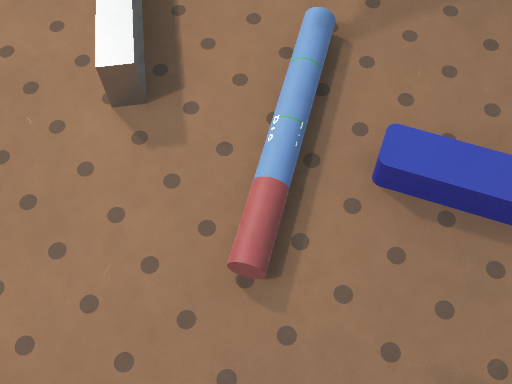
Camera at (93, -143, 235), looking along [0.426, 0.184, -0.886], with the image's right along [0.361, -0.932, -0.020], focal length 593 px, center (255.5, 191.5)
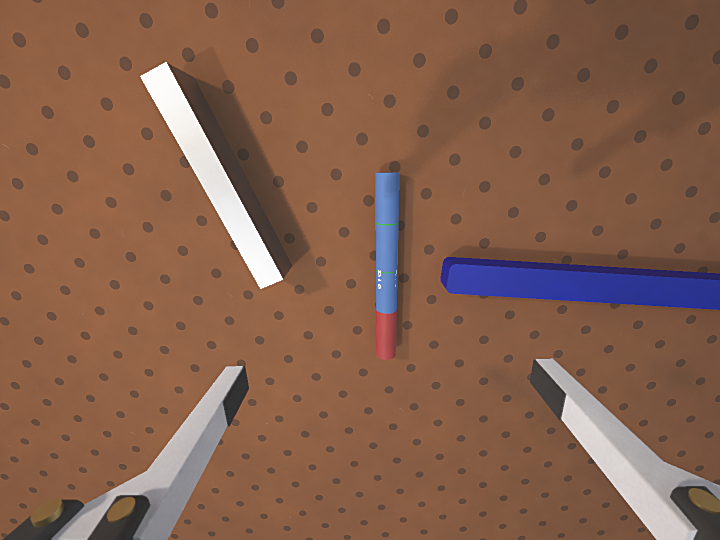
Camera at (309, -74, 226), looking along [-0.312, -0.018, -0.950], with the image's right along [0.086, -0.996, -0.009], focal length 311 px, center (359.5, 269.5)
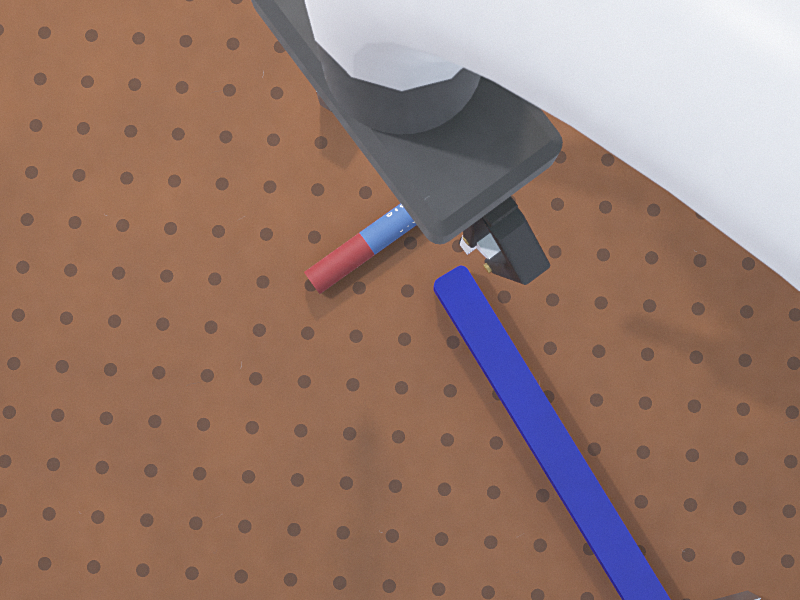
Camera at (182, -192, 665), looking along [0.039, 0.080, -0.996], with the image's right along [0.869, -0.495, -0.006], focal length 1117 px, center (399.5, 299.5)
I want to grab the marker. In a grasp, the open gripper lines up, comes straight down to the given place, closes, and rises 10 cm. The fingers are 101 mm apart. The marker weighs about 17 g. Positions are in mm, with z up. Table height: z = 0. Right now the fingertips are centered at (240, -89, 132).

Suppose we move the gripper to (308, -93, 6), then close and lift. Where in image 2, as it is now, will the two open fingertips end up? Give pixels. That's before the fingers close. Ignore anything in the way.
(317, 173) and (467, 168)

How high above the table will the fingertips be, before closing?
6 mm

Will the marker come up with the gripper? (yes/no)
yes

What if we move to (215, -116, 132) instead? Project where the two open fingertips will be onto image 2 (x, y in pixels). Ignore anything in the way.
(320, 436) and (586, 430)

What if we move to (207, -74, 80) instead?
(254, 364) and (438, 360)

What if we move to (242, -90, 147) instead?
(232, 402) and (560, 395)

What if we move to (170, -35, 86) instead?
(185, 420) and (362, 416)
